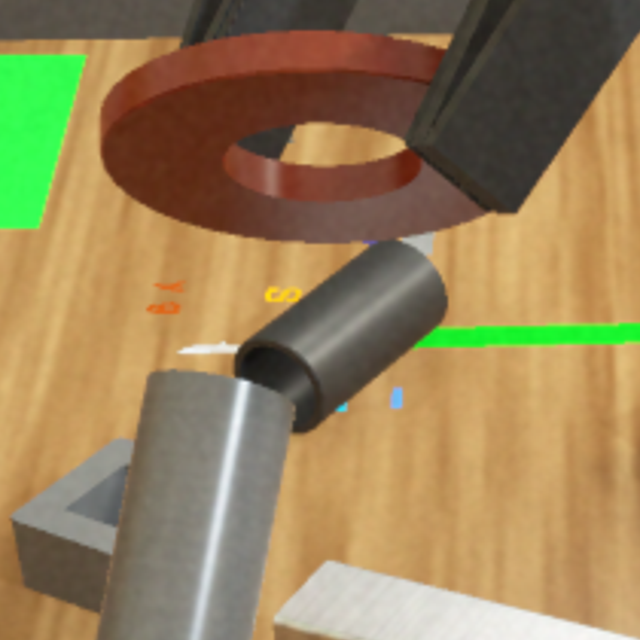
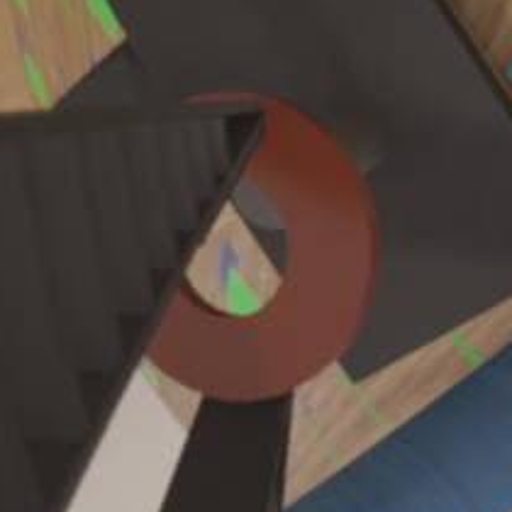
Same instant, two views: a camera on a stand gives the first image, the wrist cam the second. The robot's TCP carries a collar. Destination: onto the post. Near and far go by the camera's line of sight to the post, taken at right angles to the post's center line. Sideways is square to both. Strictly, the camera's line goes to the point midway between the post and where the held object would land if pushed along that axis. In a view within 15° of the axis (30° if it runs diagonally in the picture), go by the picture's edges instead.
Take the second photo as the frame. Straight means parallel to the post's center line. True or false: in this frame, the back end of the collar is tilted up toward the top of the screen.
True
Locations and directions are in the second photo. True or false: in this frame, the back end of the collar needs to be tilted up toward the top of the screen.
False
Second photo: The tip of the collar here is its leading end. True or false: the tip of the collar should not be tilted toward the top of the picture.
False
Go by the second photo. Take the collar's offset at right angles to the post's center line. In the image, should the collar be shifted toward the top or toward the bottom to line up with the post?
Toward the top
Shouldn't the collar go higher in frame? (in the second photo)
Yes
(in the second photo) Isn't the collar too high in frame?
No
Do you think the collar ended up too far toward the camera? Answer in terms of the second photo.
Yes
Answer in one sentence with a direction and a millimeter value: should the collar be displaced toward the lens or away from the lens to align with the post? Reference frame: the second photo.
It should be displaced 2.1 mm away from the lens.
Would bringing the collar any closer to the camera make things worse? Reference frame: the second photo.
Yes
